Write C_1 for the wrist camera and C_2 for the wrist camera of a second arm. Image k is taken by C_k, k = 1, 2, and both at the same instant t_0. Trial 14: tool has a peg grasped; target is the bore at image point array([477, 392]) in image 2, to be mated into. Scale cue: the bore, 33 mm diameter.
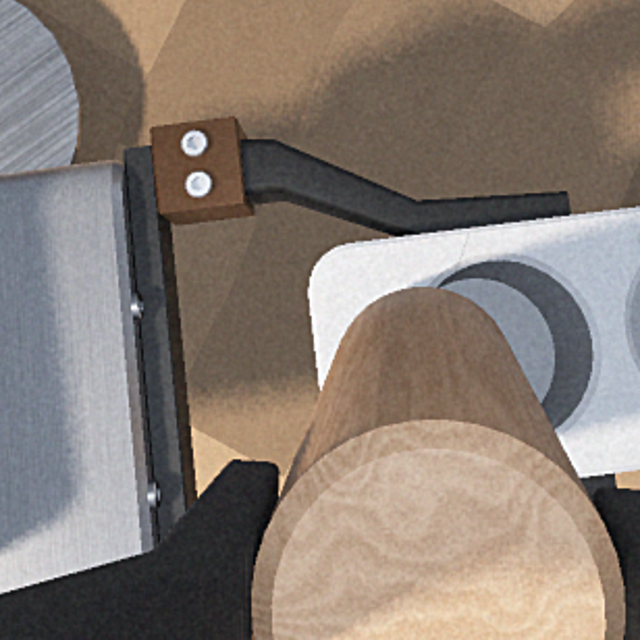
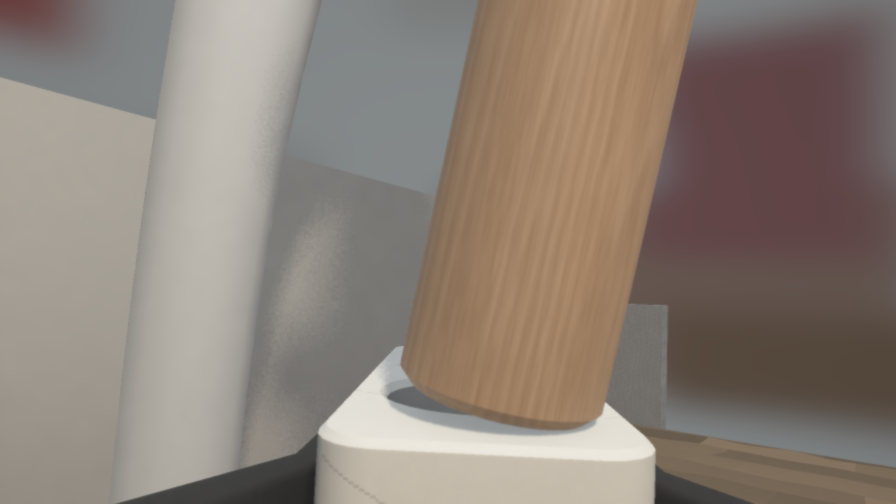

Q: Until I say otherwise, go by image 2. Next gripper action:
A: Swing the peg's back end 10° to the left and 4° away from the viewer, pivoting on its tip. Shift the peg 3 mm to the left and 15 mm away from the viewer. Then push it straight in.
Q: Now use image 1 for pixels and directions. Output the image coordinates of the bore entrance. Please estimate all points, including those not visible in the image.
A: (502, 351)
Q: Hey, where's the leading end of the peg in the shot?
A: (423, 375)
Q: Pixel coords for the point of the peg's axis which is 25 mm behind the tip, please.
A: (425, 404)
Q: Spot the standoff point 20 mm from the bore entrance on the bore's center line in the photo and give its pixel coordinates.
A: (518, 348)
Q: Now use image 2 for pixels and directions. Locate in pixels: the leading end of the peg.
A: (497, 394)
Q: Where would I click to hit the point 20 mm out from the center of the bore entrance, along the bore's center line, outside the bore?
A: (482, 283)
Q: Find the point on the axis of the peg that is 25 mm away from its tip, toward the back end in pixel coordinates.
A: (531, 238)
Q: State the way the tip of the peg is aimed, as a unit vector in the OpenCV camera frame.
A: [-0.21, 0.98, 0.04]
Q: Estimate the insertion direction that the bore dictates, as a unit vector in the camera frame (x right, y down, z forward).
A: [-0.04, 1.00, -0.04]
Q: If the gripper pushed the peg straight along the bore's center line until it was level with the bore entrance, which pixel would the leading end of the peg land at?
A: (496, 412)
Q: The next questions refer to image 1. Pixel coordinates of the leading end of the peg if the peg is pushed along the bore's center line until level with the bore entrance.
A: (422, 375)
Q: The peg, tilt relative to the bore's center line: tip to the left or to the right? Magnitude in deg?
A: 3° right
